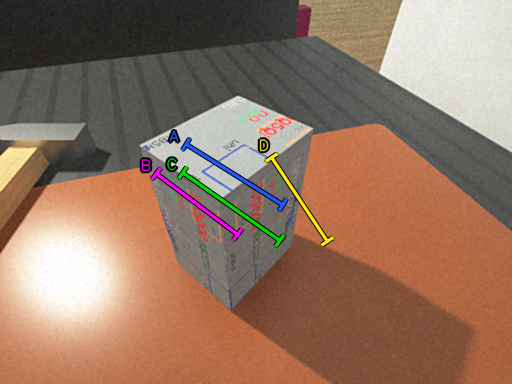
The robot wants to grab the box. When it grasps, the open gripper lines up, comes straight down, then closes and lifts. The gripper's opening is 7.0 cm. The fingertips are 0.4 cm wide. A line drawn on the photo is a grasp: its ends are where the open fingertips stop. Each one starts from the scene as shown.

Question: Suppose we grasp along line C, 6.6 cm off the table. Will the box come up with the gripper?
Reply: Yes

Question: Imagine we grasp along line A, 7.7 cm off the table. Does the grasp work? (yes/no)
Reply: yes
